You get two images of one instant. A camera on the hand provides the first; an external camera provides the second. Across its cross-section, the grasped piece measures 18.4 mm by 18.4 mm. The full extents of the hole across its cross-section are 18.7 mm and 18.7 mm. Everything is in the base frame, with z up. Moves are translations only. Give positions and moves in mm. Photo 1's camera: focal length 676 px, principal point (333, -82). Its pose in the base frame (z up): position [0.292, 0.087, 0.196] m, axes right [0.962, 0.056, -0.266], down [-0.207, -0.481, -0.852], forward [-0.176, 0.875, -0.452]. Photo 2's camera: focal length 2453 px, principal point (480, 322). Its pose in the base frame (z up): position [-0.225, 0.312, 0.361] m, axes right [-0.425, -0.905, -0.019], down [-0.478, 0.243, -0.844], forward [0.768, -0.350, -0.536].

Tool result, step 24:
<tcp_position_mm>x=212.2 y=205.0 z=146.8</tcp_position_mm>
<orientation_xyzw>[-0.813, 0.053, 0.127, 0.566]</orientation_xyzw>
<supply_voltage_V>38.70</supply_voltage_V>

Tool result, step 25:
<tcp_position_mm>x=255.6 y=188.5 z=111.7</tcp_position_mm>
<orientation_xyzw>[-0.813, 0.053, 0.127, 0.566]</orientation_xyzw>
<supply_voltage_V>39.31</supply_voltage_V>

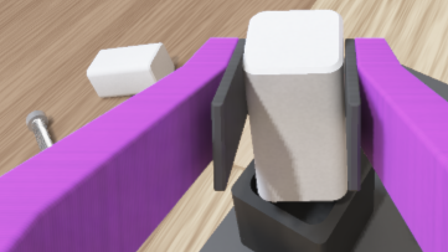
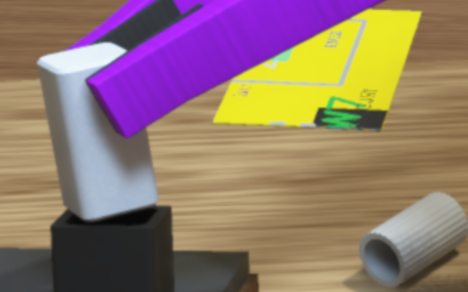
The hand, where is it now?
x=255.6 y=188.5 z=111.7
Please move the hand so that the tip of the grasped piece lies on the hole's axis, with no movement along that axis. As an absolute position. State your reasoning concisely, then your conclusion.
Now at x=255.6 y=188.5 z=111.7
Move by x=-0.1 y=0.0 z=0.0
x: 255.6 - 0.1 = 255.5
y: 188.5 + 0.0 = 188.5
z: 111.7 + 0.0 = 111.7
=> x=255.5 y=188.5 z=111.7
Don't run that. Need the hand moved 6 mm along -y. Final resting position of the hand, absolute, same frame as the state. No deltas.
x=255.6 y=182.5 z=111.7
